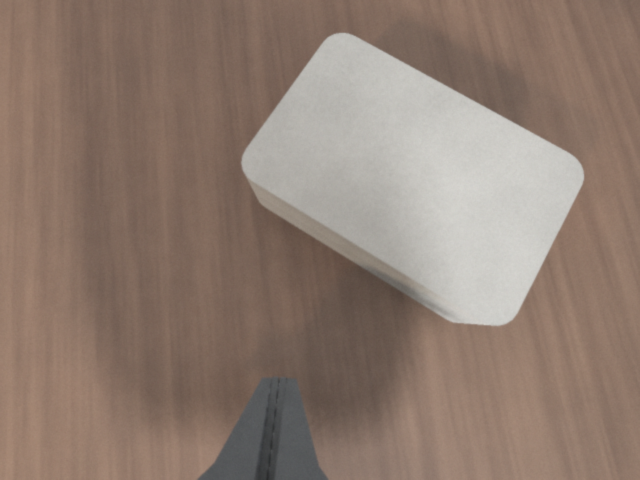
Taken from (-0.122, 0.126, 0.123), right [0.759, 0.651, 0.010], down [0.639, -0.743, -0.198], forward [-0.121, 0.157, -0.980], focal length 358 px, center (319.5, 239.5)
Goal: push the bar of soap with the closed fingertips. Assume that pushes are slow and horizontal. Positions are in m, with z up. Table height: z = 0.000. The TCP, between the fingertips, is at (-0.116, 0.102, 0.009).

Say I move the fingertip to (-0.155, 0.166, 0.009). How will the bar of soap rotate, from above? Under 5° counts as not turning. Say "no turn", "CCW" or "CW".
CW

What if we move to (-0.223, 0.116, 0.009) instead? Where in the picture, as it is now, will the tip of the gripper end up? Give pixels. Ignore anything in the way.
(72, 141)

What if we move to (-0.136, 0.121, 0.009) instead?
(272, 298)

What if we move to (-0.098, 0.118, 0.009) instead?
(360, 386)

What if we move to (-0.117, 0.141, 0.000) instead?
(357, 290)
